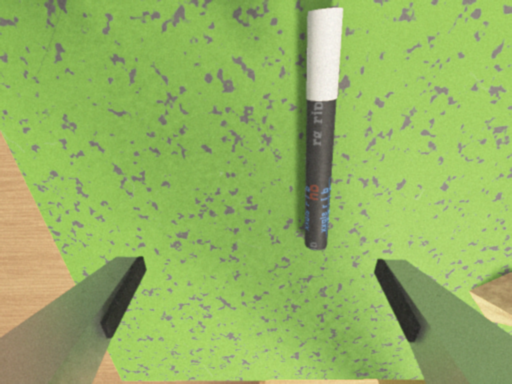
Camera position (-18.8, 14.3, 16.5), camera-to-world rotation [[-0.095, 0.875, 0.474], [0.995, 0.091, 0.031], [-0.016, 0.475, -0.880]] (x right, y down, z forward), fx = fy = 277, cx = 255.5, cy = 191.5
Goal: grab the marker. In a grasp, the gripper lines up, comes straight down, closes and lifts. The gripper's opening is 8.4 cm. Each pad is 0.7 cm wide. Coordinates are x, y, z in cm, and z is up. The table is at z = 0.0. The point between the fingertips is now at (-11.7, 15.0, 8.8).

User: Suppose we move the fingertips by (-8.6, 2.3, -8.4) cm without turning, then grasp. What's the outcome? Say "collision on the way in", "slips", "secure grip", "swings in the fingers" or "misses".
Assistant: secure grip
